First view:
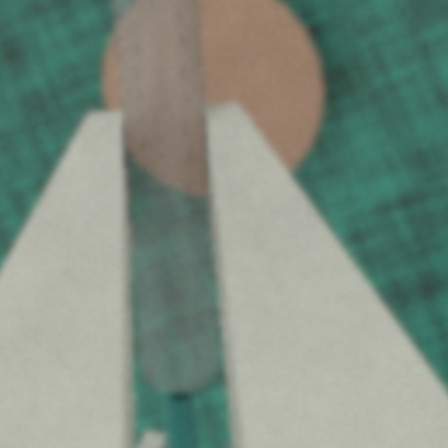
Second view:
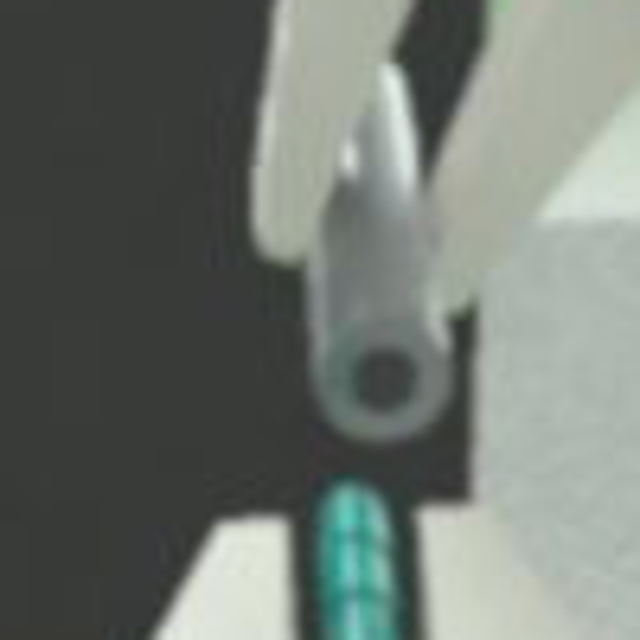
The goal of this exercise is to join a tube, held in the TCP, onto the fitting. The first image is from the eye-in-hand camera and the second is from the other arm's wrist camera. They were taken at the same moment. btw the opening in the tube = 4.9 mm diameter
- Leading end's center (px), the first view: [180, 369]
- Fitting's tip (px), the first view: [179, 396]
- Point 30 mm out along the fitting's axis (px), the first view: [166, 179]
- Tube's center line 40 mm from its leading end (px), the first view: [159, 54]
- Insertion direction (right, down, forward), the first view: [0.04, 0.92, 0.40]
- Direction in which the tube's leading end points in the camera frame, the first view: [0.04, 0.92, 0.39]
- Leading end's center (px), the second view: [384, 380]
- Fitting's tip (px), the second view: [352, 511]
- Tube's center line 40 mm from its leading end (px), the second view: [358, 162]
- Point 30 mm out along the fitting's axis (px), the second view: [339, 315]
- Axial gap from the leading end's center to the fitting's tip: 8.2 mm
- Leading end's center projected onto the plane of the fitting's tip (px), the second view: [389, 437]
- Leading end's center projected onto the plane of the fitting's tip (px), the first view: [184, 426]
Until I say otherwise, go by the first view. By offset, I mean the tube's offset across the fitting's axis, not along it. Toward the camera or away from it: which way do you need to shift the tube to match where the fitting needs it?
Away
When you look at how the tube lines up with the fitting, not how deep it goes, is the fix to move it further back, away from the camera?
Yes
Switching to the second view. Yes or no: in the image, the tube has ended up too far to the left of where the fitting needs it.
No
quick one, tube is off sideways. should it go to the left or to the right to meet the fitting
to the left
